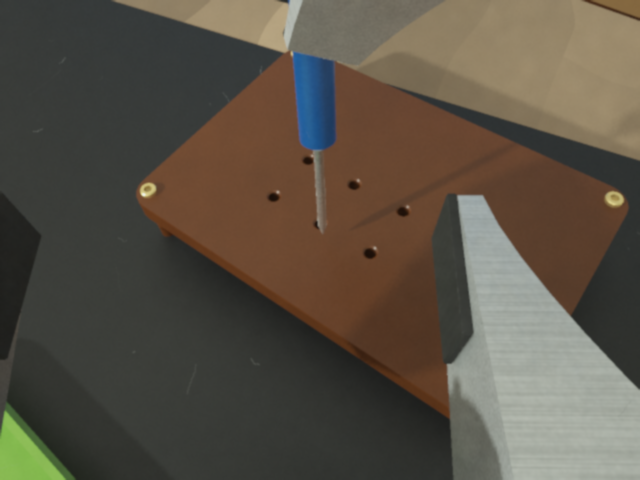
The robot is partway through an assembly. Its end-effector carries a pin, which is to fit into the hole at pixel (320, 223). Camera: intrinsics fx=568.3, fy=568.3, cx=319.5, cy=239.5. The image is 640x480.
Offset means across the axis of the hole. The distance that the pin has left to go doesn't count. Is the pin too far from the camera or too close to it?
Too close to the camera, by 7.4 mm.
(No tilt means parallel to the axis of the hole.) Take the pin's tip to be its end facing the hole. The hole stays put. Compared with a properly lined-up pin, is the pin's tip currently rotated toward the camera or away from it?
The tip is rotated 9.4° toward the camera.
